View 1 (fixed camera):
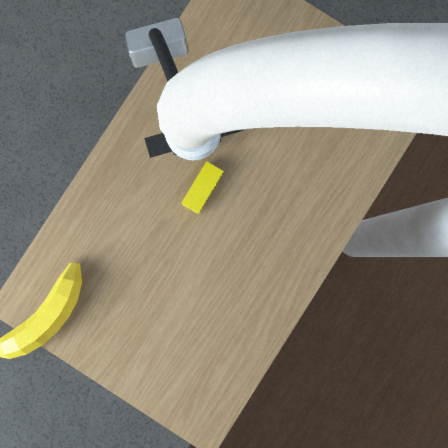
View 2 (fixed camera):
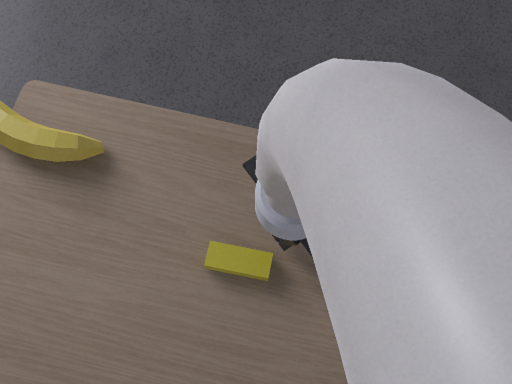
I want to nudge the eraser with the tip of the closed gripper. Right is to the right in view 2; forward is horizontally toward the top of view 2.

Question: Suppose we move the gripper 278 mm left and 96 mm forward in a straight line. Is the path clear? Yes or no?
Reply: No
